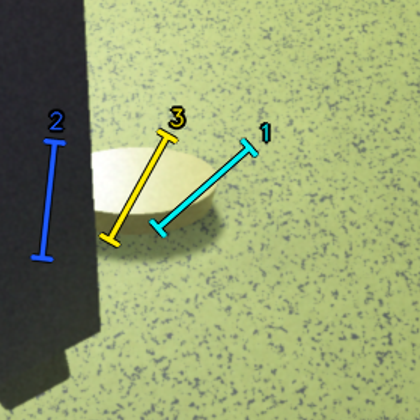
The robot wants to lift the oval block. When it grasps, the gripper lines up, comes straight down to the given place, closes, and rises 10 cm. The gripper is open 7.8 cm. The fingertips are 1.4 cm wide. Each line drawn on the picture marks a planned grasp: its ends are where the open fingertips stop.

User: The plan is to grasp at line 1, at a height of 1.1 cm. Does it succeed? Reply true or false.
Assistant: false
